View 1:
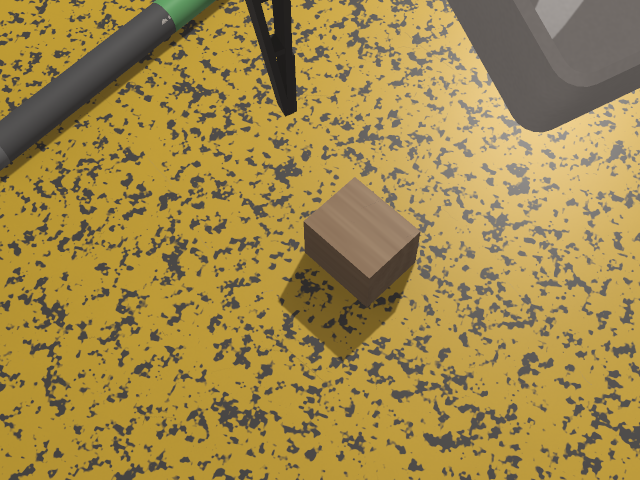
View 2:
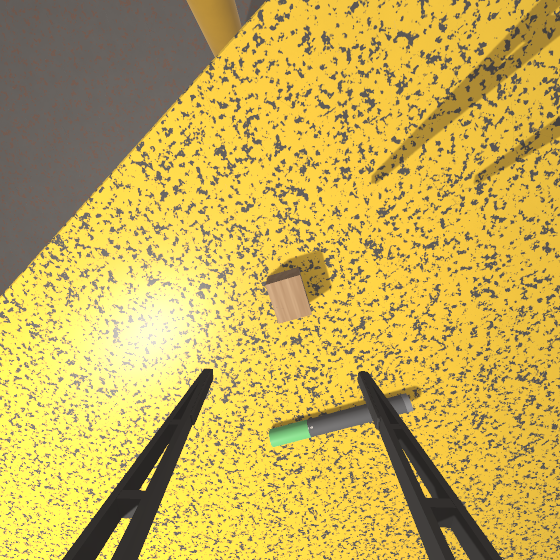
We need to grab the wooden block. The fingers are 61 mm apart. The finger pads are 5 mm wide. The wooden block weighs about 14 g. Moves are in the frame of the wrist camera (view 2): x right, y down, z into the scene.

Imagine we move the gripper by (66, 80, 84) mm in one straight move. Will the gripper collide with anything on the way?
No.

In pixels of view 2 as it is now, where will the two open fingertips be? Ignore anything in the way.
(330, 441) and (414, 442)

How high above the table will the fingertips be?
65 mm
